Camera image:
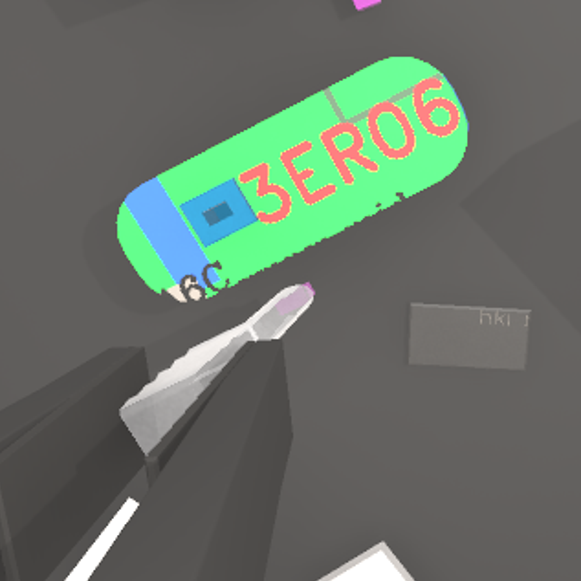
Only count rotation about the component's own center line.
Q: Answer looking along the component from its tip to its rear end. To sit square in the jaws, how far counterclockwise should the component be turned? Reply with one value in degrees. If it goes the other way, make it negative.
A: 24
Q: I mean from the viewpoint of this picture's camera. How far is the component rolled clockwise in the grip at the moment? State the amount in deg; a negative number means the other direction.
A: -24
